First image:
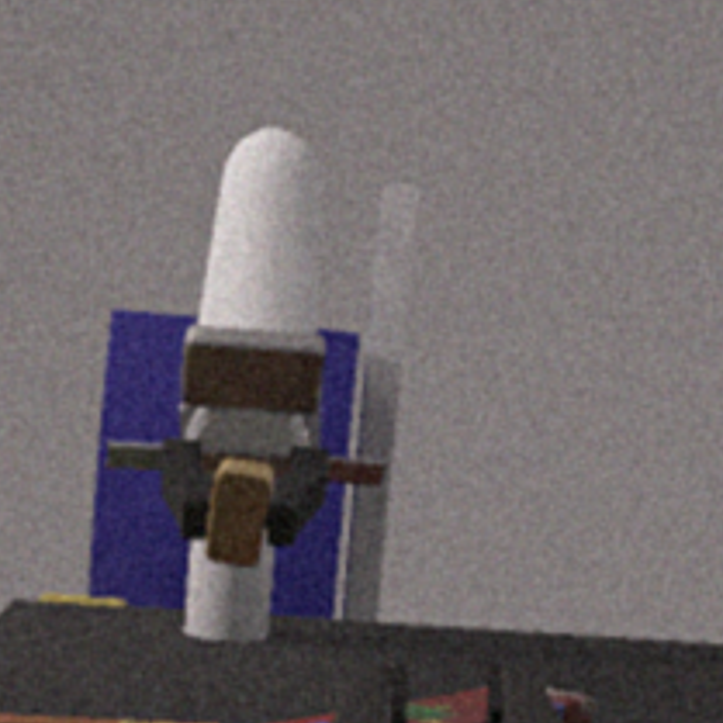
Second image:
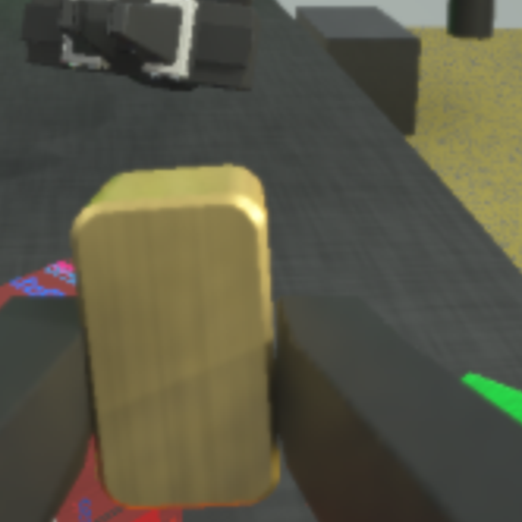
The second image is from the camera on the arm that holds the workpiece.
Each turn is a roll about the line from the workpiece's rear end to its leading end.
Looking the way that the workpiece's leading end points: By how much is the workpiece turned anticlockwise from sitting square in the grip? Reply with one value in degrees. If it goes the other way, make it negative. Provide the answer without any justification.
+5
